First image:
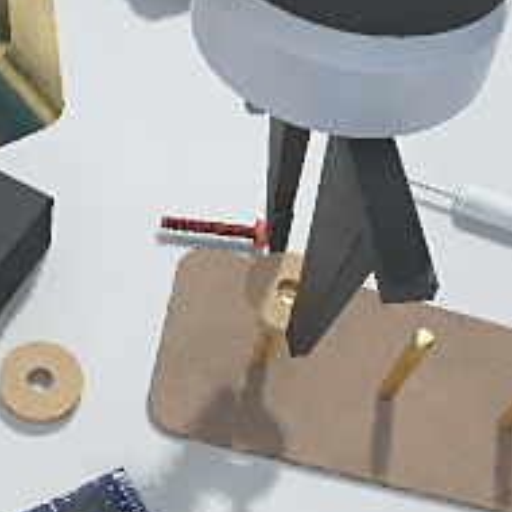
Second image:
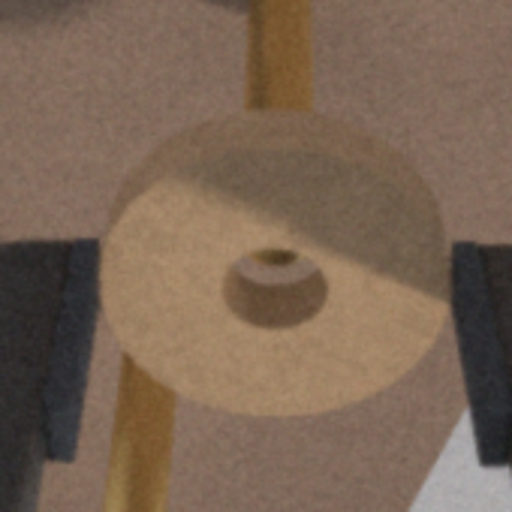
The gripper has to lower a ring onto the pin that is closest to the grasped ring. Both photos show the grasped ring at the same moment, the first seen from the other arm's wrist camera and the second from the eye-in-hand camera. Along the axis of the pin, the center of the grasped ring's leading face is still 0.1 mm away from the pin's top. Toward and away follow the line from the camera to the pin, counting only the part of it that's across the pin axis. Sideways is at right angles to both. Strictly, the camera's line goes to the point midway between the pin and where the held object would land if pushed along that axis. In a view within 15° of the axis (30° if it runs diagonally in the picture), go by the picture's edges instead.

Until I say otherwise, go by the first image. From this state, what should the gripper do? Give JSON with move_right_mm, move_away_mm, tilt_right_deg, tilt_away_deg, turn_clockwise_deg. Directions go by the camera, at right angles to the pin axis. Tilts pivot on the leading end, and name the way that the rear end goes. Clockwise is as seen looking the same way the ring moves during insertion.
{"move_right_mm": -0.1, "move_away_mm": 0.1, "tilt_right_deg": 0, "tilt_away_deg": 0, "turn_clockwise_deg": 0}
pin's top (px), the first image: (286, 299)
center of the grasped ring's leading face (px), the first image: (286, 299)
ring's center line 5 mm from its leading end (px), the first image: (290, 290)
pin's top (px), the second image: (277, 244)
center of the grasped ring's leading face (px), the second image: (275, 245)
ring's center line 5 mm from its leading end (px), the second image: (274, 288)
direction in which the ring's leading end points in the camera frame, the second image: [0.03, -0.50, 0.86]
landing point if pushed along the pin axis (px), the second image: (275, 244)
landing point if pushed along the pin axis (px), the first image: (286, 300)
